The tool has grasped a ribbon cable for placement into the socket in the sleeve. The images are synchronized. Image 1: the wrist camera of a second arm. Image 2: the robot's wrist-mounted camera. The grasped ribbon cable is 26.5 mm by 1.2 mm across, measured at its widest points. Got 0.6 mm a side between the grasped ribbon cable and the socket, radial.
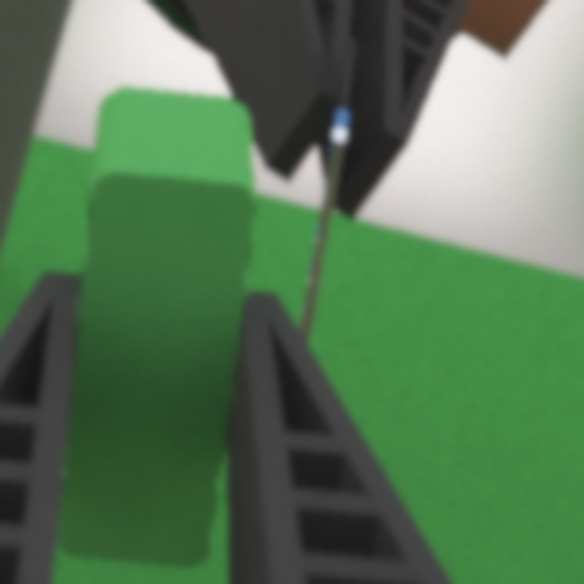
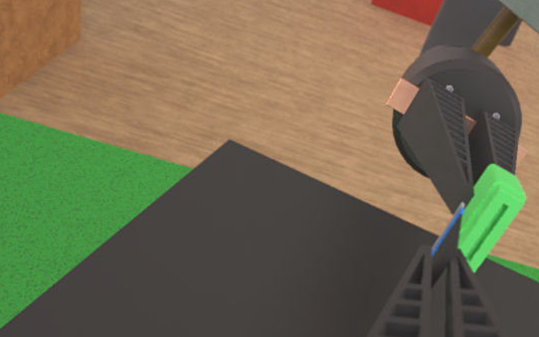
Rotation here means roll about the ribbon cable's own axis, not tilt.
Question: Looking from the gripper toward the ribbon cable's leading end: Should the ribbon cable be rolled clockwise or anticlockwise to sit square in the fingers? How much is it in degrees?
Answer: Anticlockwise, 24°
